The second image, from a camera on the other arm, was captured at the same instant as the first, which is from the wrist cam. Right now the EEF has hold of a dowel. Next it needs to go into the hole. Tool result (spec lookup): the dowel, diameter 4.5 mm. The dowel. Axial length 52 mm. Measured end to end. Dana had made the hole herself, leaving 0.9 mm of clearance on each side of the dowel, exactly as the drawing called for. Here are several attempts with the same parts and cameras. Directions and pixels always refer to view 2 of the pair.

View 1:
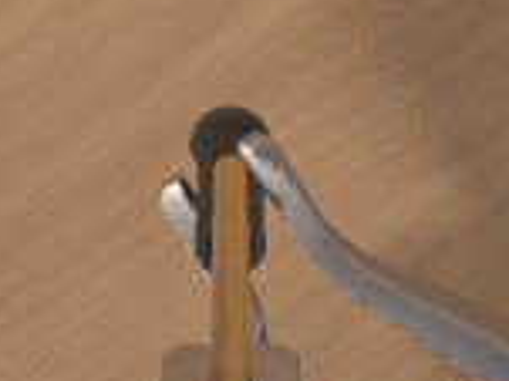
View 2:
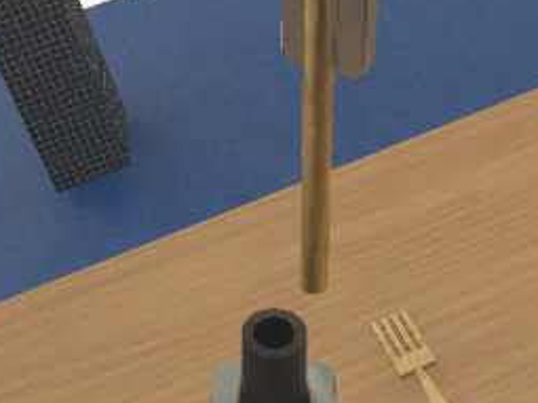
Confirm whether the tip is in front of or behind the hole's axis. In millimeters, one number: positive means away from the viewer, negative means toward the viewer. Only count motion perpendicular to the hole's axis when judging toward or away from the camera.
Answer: +10

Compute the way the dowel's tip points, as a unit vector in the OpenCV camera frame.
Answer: [0.00, 0.93, 0.36]

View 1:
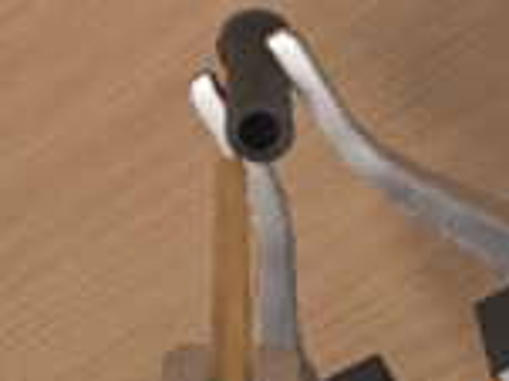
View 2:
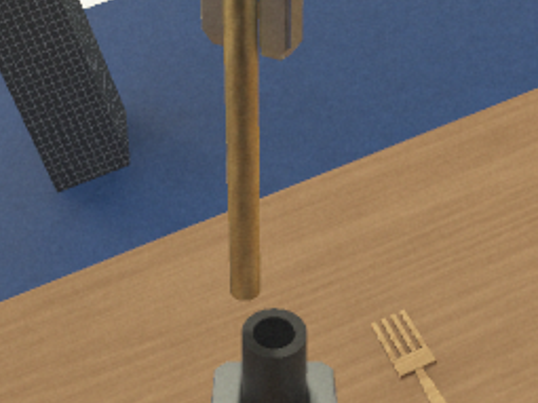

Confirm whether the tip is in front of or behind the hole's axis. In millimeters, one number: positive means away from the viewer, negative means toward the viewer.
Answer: +1

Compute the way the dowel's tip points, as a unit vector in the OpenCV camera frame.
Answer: [0.00, 0.93, 0.36]
